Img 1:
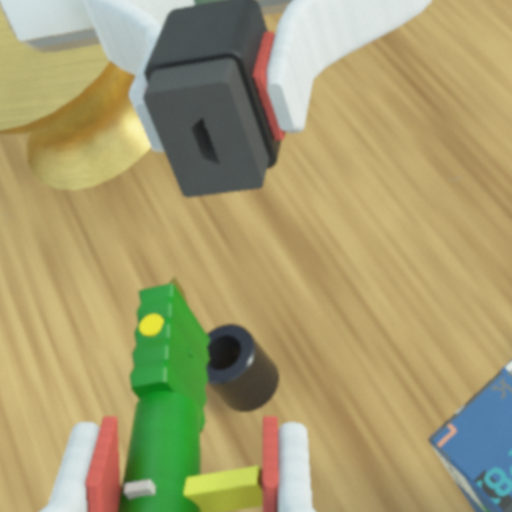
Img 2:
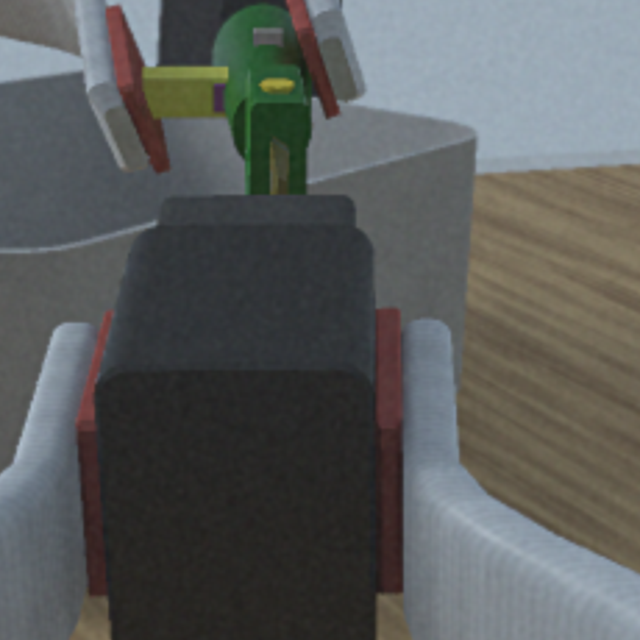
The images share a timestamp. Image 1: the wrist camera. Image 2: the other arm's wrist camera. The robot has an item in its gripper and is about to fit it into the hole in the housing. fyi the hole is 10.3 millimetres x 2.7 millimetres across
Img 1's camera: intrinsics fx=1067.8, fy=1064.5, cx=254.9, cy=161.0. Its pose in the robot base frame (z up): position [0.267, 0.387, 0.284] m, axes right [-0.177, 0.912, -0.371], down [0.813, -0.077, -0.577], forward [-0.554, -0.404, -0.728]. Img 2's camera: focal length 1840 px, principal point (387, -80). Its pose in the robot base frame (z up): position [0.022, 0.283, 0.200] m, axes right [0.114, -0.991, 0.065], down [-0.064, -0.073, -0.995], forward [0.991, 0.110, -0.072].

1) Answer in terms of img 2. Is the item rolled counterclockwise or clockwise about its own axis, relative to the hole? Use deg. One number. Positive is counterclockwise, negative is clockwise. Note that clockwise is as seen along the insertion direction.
3
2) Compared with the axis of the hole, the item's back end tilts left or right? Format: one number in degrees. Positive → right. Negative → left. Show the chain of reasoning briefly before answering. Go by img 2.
Tip at (281, 195)
50 mm back along its center line: (262, 61)
If it were straight, that would be at (301, 0)
The difference has a component of 32.5 px left
At about 8.19 px/mm, that's 32.5 / 8.19 = 4.0 mm
Its back end leans asin(4.0 / 50) = 5° that way, so its tip points right
Answer: -5
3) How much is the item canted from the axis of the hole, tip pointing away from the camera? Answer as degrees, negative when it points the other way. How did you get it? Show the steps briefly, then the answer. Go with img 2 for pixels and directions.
Tip at (281, 195)
50 mm back along its center line: (262, 61)
If it were straight, that would be at (301, 0)
The difference has a component of 61.8 px away from the camera
At about 7.54 px/mm, that's 61.8 / 7.54 = 8.2 mm
Its back end leans asin(8.2 / 50) = 9° that way, so its tip points toward the camera
Answer: -9
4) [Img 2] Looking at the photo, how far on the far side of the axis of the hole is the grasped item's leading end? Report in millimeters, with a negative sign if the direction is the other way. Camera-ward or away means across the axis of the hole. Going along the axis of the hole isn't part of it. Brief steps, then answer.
Img 2: tip at (281, 195), hole at (262, 322)
Img 1: tip at (177, 284), hole at (204, 142)
Let g be the gap along the axis, d the offset away from img 2's camera, and s the offset to the right in img 2
s ≈ 0.5 mm
In img 2 it looks 12.1 mm out along the axis: 0.53 g - 0.85 d = 12.1
In img 1 it looks 21.8 mm out along the axis: 0.63 g + 0.61 d + 0.48 s = 21.8
Solving: g = 29.9 mm, d = 4.4 mm
Answer: 4.4
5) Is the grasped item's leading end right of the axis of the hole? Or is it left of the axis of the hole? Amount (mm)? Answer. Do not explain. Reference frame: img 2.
0.5 mm right
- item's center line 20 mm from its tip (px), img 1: (168, 398)
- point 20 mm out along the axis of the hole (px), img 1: (180, 219)
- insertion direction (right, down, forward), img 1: [0.15, -0.62, 0.77]
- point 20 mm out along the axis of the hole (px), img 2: (275, 203)
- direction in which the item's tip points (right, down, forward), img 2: [0.10, 0.18, -0.98]
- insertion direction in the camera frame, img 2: [0.00, 0.33, -0.94]
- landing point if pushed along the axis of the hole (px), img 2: (262, 371)
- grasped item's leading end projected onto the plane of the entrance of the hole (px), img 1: (212, 162)
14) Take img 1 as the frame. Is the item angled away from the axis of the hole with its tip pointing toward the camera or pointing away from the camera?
toward
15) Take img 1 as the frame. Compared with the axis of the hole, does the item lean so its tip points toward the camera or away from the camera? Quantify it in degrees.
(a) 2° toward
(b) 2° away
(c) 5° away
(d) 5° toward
d
